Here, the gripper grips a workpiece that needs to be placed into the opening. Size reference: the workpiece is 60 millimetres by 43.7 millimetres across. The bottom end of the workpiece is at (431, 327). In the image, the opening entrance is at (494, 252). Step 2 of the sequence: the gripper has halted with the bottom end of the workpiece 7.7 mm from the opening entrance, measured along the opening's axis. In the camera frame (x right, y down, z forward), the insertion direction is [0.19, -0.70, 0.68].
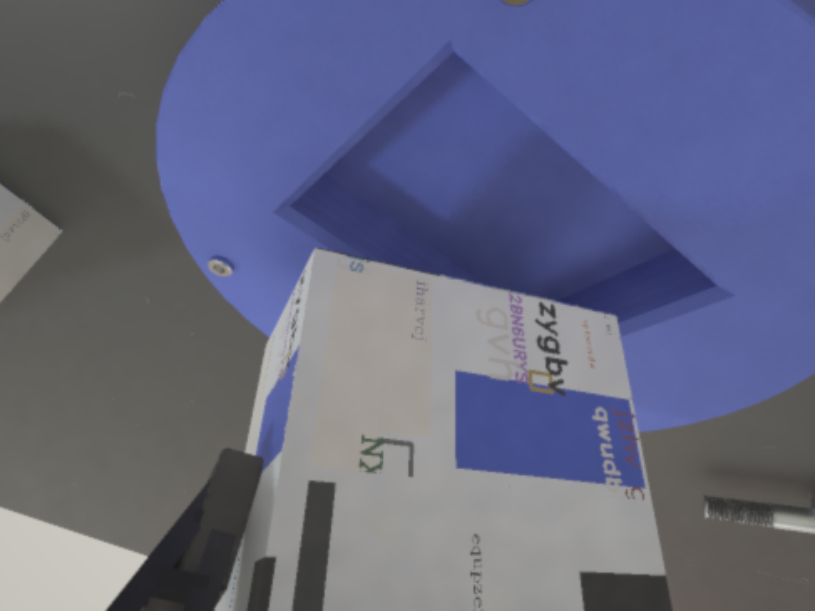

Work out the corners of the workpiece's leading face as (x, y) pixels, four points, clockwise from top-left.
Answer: (319, 247), (608, 313), (505, 380), (271, 341)

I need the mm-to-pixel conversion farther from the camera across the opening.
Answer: 3.4

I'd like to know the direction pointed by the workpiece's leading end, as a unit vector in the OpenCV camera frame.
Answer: [0.01, -0.81, 0.59]

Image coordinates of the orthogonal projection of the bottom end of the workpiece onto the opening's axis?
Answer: (489, 284)

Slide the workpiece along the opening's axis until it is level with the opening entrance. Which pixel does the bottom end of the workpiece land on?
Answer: (438, 297)

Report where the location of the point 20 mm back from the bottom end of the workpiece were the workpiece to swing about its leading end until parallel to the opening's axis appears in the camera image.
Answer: (409, 419)

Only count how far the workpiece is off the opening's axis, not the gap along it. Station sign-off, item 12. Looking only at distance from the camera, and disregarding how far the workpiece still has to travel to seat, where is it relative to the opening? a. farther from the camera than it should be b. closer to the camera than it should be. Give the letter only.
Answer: a

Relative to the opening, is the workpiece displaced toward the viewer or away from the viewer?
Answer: Away from the viewer

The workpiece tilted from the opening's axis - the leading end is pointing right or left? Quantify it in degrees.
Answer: 11° left

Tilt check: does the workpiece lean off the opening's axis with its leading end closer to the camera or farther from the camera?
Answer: closer

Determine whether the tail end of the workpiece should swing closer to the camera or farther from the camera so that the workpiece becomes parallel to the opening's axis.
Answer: closer

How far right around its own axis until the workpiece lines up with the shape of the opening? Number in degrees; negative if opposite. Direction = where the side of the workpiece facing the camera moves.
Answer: +16

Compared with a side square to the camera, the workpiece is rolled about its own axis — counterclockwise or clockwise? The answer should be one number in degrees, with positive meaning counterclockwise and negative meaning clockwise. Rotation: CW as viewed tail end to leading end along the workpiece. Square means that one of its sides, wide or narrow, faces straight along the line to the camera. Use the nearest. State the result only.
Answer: -23

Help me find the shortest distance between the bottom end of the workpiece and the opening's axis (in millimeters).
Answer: 21.0
